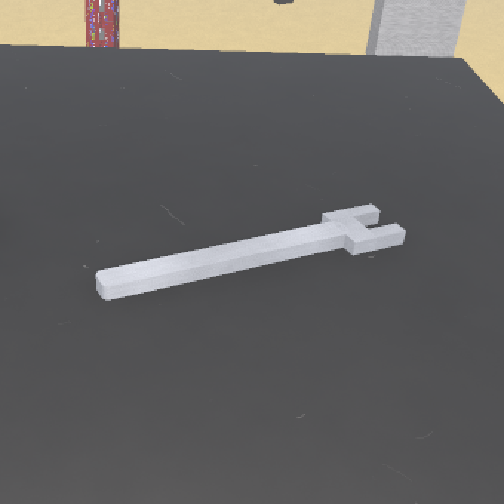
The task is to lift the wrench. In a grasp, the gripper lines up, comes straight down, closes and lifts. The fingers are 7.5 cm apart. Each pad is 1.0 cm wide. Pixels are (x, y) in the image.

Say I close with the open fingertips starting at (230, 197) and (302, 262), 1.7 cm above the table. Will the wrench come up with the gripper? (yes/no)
no
